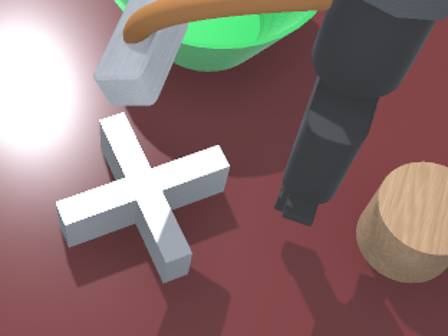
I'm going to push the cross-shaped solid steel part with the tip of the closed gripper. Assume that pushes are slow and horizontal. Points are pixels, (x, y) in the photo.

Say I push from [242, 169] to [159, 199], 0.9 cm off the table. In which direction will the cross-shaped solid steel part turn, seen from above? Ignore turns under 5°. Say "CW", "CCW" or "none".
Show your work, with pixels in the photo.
In the photo, it goes mostly left.
The center of mass is at [143, 196]. Projected to the push's height, it's at [142, 202].
The push's line passes through the center of mass.
Pushing left, through the center of mass, slides it with almost no turn.
Answer: none
